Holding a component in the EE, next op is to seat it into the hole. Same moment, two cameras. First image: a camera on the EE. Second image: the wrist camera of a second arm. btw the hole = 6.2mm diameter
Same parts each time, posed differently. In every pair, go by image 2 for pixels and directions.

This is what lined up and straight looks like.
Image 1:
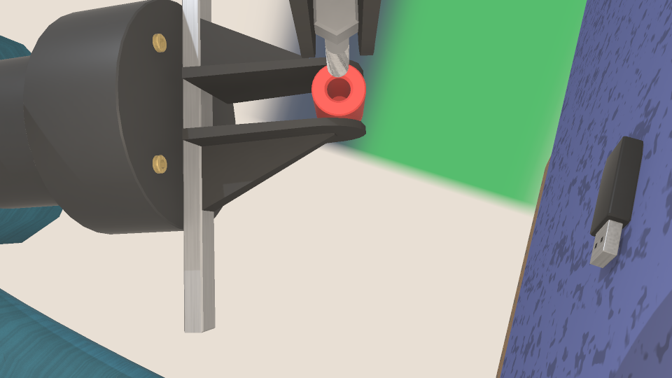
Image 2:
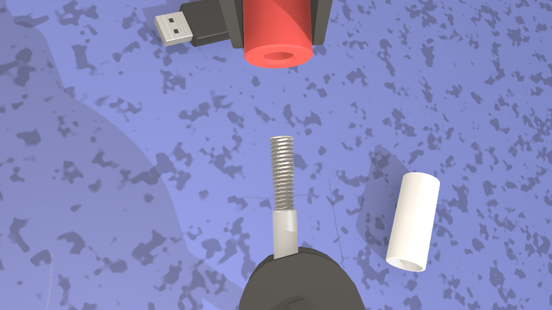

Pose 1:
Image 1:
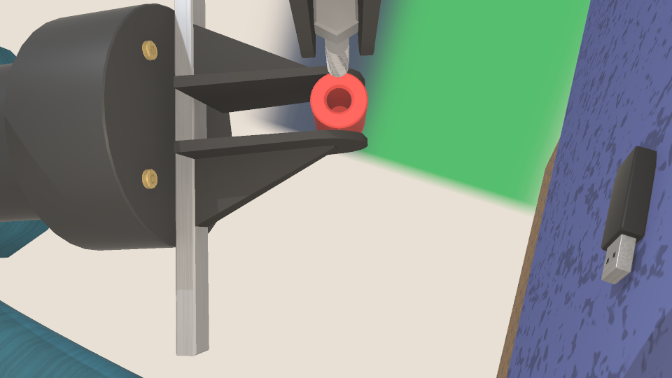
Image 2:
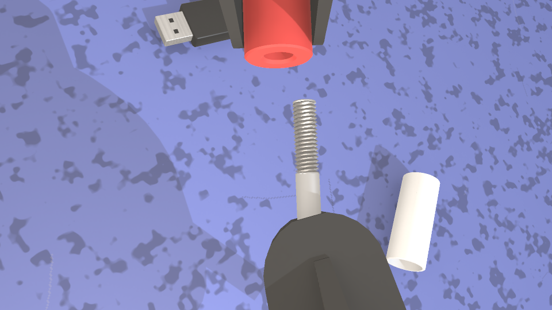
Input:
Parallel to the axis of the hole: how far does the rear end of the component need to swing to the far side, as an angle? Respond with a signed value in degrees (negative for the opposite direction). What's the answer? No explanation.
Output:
0

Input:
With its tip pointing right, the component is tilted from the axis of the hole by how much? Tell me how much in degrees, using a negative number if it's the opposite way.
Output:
0
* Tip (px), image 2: (304, 101)
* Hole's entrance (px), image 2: (278, 58)
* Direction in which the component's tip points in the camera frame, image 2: [-0.04, -0.99, 0.11]

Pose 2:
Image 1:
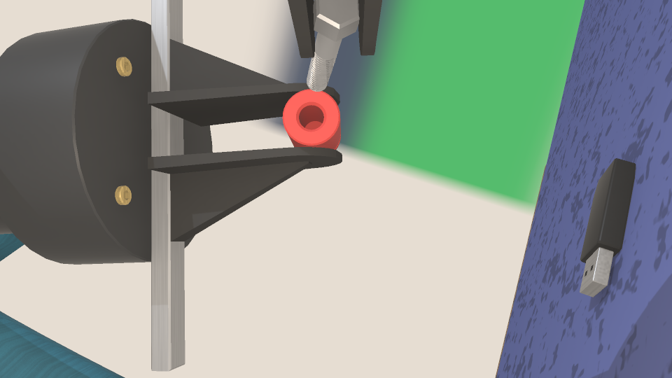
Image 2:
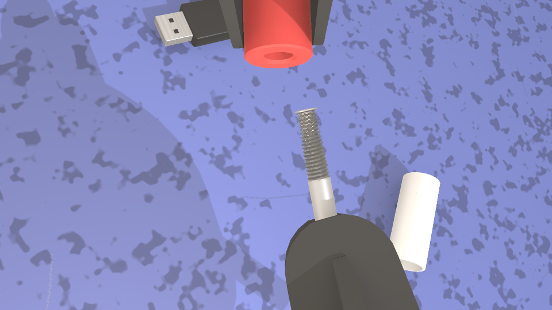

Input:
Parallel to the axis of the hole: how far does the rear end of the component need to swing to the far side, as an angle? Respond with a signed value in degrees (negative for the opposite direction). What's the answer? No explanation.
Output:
-11

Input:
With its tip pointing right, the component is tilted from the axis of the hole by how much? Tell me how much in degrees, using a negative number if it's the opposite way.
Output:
-8
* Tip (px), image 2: (305, 109)
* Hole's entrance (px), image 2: (278, 58)
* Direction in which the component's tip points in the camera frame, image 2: [-0.19, -0.98, -0.07]

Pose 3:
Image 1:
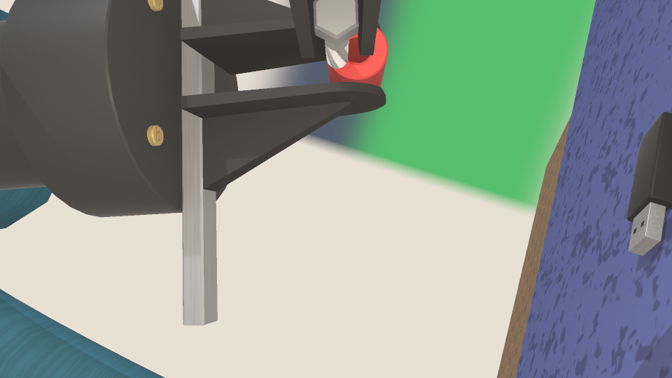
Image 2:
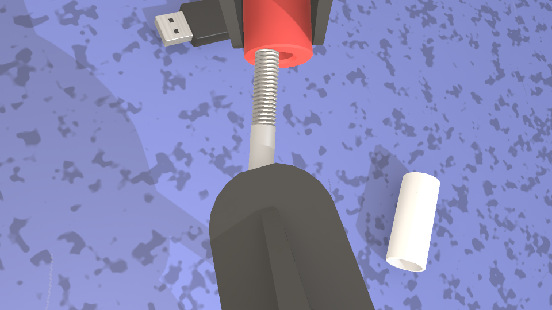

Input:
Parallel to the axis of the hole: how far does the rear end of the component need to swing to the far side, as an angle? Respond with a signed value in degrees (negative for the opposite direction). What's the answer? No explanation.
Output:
0

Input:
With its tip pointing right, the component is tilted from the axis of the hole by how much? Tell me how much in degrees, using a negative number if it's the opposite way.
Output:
5
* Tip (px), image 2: (267, 52)
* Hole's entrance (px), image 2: (278, 58)
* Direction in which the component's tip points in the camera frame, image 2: [0.05, -0.99, 0.11]
